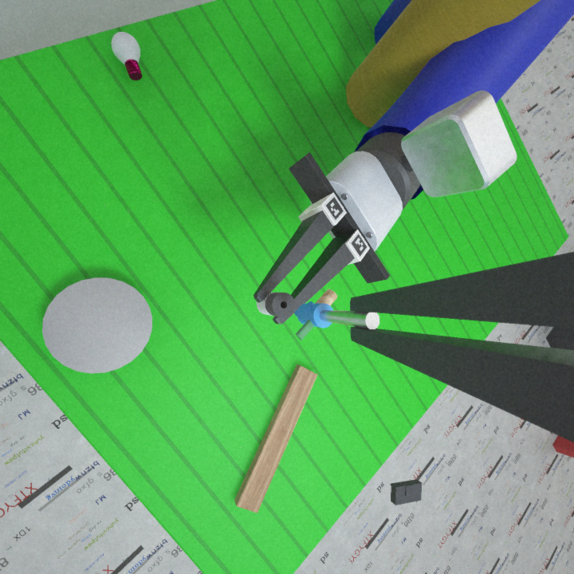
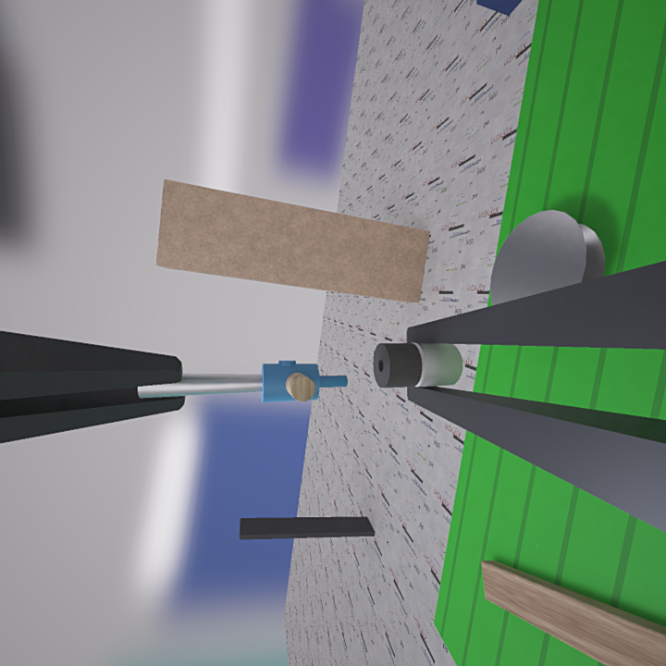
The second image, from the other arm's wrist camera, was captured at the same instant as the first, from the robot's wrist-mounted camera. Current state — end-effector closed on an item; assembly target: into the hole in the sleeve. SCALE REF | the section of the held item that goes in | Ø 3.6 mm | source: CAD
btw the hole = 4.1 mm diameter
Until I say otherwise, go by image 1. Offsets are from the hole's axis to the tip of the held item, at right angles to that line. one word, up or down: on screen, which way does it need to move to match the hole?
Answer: up
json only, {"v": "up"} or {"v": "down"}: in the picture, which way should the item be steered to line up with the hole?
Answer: {"v": "up"}
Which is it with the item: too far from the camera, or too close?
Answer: Too far from the camera, 3.0 mm.
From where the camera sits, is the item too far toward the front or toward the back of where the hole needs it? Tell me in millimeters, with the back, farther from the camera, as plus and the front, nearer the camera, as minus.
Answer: +3.0 mm
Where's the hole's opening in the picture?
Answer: (283, 304)
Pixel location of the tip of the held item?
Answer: (297, 313)
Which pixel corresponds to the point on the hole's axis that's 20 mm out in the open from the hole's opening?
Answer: (301, 306)
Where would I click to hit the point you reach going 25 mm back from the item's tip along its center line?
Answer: (323, 315)
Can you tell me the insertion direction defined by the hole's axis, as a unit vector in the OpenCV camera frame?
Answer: [-0.45, 0.01, 0.89]
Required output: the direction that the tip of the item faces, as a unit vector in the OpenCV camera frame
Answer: [-0.45, 0.03, 0.89]
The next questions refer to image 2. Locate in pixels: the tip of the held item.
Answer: (346, 381)
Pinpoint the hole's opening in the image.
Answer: (380, 365)
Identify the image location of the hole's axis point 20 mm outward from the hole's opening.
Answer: (318, 367)
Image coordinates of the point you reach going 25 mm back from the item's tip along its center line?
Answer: (262, 382)
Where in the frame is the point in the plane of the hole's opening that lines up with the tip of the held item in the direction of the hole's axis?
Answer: (380, 379)
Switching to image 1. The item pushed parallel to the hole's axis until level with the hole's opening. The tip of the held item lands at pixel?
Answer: (287, 311)
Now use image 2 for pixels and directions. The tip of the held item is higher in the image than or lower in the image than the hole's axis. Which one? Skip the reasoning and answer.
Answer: lower
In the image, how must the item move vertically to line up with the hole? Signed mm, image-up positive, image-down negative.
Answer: +4.4 mm
